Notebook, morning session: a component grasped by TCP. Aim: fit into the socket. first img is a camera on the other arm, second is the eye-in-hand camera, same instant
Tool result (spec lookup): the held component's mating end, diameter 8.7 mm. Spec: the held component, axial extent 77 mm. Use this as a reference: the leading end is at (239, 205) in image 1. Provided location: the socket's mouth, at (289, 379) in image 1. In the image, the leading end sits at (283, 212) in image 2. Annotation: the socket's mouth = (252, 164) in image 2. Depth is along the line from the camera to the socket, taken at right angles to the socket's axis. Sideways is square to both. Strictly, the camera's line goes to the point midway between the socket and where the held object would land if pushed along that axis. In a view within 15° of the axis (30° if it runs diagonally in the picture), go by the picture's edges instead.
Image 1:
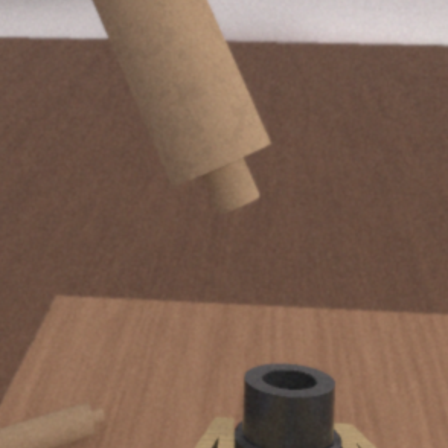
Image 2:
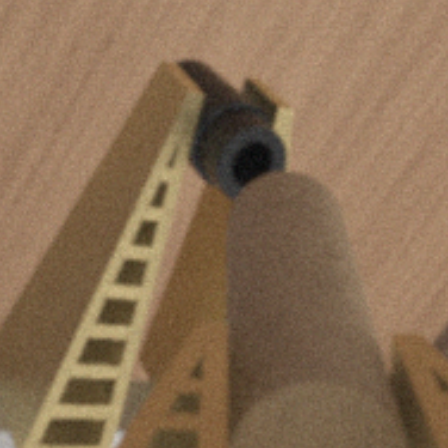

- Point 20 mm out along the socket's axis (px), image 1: (293, 269)
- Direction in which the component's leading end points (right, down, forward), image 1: [0.40, 0.91, -0.06]
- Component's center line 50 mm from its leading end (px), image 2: (302, 352)
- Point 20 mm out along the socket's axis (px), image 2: (297, 208)
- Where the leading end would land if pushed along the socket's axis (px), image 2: (214, 142)
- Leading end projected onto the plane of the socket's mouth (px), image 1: (232, 369)
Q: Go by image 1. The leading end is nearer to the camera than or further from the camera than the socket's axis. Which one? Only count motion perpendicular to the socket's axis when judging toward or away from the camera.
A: Further
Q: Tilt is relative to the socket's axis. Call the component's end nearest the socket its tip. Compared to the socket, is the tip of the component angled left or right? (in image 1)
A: Right.
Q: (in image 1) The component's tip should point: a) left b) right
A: a
